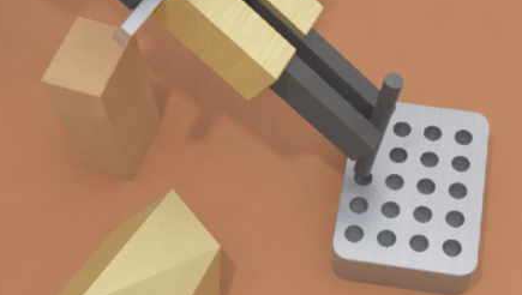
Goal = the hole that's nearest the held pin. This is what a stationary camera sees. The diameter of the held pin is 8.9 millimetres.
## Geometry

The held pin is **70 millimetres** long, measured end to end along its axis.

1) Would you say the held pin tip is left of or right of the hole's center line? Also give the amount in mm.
left, 1.0 mm
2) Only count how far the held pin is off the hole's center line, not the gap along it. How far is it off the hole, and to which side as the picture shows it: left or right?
1.0 mm to the left
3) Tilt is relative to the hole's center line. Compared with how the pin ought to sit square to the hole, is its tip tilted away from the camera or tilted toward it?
Toward it
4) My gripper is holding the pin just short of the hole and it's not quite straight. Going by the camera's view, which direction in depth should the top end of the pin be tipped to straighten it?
Toward the camera
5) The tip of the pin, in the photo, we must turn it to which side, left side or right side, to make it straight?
right
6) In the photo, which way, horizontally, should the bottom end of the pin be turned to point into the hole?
Right
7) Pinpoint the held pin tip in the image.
[361, 169]
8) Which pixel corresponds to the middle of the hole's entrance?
[363, 177]
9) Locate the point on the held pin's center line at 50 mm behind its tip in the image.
[384, 108]
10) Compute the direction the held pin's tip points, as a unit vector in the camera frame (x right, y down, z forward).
[-0.16, 0.54, 0.83]
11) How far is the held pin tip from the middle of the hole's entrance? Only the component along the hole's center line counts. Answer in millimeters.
7.7 mm
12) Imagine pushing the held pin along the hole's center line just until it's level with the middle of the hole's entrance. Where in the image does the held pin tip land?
[361, 177]
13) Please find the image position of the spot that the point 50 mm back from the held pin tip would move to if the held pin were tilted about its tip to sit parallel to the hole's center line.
[365, 115]
